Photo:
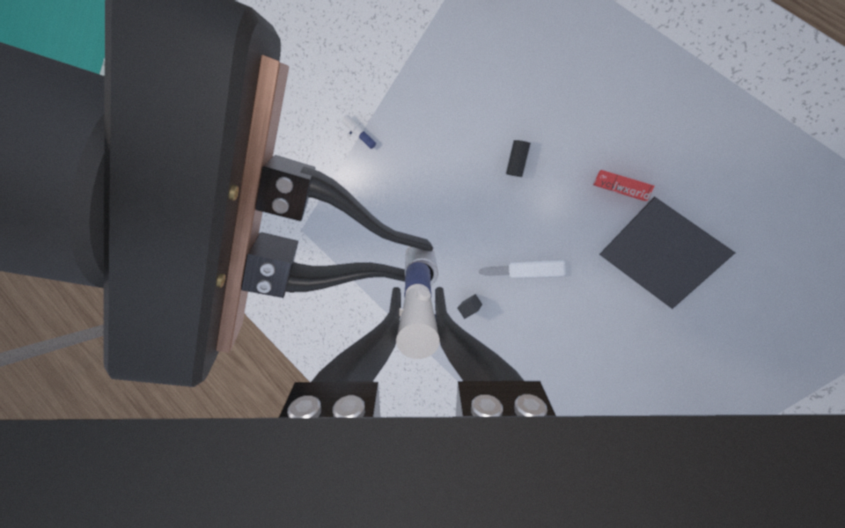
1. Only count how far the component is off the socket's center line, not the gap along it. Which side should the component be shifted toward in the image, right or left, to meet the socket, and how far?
Right, 1.6 mm
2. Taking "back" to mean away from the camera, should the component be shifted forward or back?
back
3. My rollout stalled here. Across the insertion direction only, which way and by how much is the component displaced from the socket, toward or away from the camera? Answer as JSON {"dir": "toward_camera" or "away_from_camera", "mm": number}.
{"dir": "toward_camera", "mm": 1.1}
